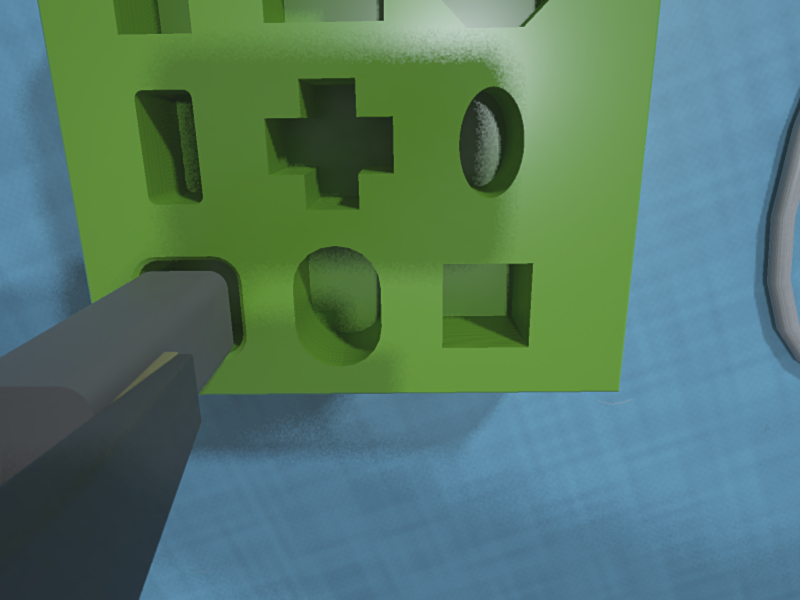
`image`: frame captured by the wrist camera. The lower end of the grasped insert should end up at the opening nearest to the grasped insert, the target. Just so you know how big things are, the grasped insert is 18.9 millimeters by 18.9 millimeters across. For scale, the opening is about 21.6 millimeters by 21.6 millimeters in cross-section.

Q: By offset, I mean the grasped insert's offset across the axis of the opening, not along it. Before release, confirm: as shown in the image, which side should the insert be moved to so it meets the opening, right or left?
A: Left

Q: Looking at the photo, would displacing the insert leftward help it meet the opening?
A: Yes

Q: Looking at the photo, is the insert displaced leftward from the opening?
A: No
